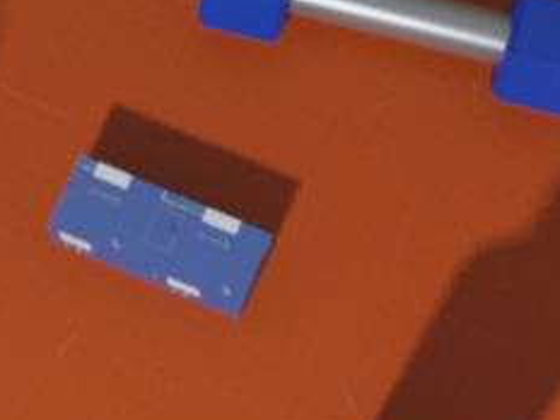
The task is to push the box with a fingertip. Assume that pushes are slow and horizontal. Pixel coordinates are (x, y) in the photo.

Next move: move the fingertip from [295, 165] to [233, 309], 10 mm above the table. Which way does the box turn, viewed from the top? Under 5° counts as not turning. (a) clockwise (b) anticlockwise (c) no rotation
a
